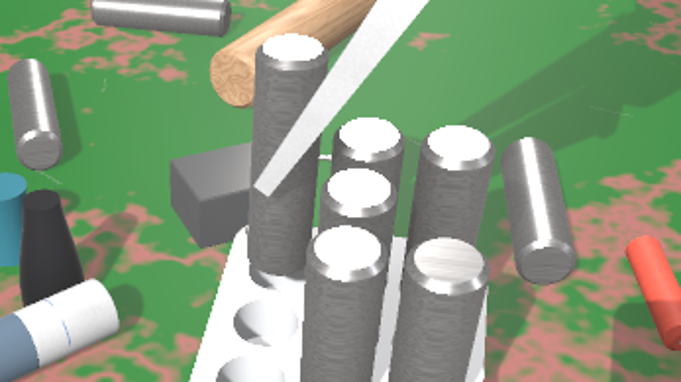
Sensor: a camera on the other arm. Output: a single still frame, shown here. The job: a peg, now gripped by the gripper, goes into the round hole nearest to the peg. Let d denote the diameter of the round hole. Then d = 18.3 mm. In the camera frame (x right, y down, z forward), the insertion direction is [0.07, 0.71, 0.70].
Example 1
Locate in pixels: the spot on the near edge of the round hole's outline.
(279, 291)
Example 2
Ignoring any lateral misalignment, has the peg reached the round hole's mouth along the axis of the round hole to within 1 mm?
No
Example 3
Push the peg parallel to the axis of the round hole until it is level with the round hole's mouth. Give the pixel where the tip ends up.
(277, 272)
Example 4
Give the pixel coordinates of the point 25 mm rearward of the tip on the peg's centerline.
(283, 187)
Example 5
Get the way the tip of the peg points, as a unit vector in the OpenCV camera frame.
[0.03, 0.76, 0.64]
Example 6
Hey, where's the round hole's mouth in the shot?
(279, 269)
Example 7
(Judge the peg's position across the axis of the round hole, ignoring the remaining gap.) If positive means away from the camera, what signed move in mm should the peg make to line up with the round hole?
+1 mm
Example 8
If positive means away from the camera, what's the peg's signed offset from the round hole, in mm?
-1 mm
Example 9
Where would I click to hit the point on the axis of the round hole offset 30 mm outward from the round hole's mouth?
(281, 188)
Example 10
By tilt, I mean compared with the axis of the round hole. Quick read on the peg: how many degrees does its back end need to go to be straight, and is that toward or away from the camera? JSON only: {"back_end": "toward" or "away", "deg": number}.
{"back_end": "toward", "deg": 5}
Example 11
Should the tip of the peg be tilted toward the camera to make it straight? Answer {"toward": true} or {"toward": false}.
{"toward": false}
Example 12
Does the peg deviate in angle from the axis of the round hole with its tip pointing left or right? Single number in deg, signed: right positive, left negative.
-2
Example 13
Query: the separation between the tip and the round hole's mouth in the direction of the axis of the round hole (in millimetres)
5
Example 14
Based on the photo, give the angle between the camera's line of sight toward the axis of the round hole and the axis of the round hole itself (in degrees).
47
